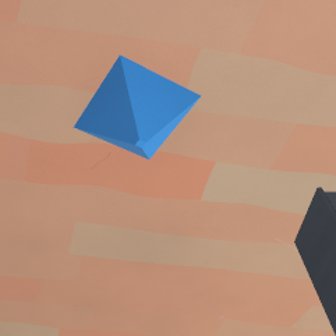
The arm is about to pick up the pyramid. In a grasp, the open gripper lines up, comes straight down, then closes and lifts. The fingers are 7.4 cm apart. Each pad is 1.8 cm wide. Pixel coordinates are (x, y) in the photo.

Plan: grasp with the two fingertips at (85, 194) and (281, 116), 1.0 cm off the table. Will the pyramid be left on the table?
Yes.
